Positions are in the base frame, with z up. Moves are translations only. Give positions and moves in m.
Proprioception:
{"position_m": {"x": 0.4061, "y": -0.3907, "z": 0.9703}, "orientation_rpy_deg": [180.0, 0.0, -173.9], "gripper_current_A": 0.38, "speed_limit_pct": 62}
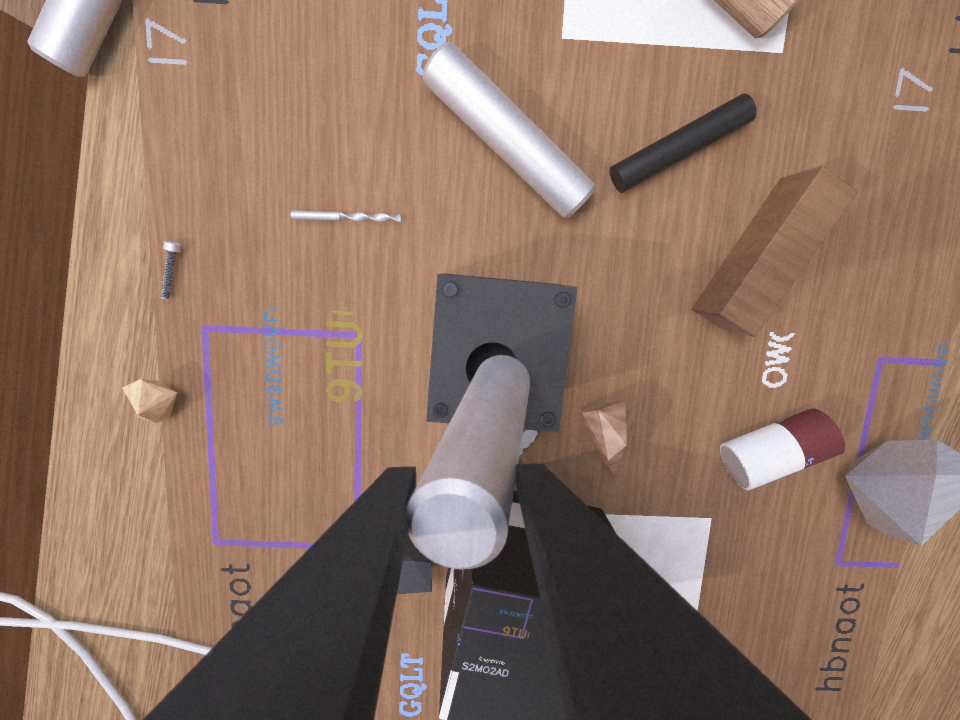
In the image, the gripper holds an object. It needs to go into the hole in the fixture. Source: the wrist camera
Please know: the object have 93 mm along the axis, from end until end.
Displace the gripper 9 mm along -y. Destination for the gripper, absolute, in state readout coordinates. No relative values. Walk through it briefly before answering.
Now at {"x": 0.4061, "y": -0.3907, "z": 0.9703}
Move by {"x": 0.0000, "y": -0.0090, "z": 0.0000}
x: 0.4061 + 0.0000 = 0.4061
y: -0.3907 - 0.0090 = -0.3997
z: 0.9703 + 0.0000 = 0.9703
So: {"x": 0.4061, "y": -0.3997, "z": 0.9703}
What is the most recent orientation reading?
[180.0, 0.0, -173.9]
